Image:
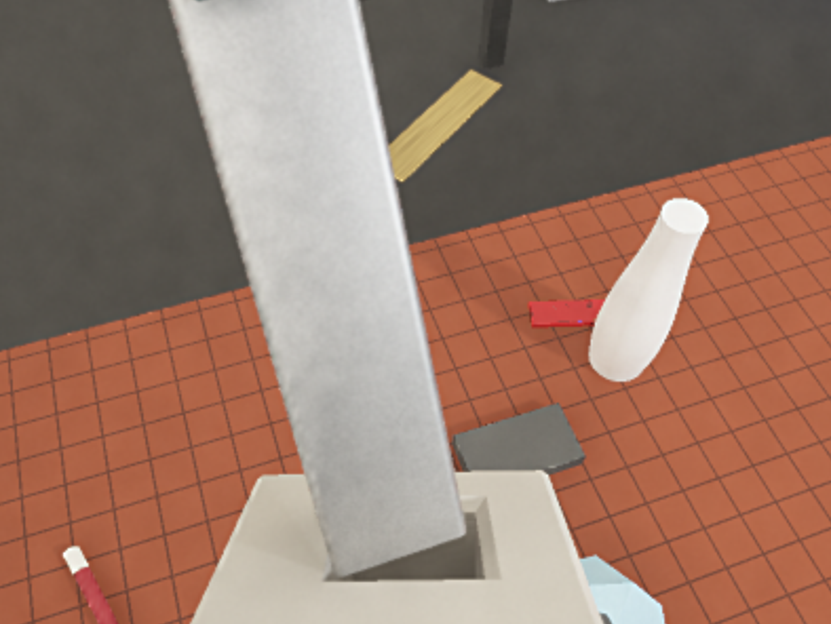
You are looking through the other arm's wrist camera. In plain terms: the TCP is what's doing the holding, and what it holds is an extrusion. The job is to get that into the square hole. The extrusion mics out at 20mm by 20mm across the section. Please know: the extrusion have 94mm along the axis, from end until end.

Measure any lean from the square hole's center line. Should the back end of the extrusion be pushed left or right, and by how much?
Right, 10.2°
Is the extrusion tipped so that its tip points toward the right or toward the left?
Its tip points toward the right.
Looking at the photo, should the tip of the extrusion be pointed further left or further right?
It should be pointed further left.
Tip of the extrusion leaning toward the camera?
No
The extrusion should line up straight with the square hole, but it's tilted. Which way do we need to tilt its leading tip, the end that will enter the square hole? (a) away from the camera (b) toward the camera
b
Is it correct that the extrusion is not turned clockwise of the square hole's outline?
Yes
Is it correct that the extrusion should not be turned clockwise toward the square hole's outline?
No
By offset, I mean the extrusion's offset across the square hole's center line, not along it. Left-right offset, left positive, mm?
4 mm
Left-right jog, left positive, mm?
-4 mm
